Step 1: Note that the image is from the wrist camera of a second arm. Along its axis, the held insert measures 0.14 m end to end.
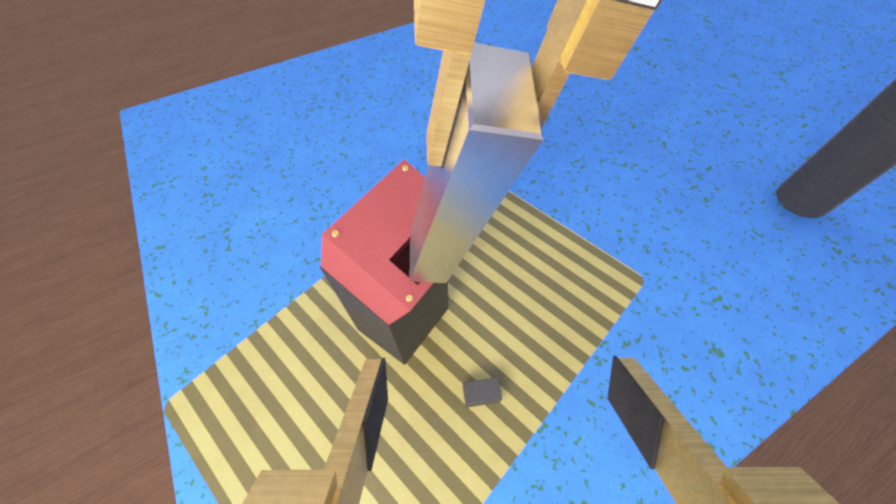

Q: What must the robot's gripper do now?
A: Tilt the held insert's tail end 6 degrees right and 5 degrees toward the bottom of the picture, pivoting on its leading end. Twist it 38 degrees clockwise, as seen from its tail end. Shift the held insert 3.3 mm left and 3.6 mm toward the top of the picture. Then push it straight in.
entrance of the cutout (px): (421, 252)
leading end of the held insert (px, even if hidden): (427, 256)
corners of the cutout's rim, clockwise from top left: (424, 221), (451, 245), (417, 285), (388, 259)
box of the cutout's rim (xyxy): [388, 221, 451, 285]
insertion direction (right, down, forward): [-0.32, 0.29, 0.90]
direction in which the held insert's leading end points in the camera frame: [-0.22, 0.39, 0.90]
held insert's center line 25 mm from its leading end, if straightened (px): (439, 244)
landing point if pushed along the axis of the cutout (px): (425, 258)
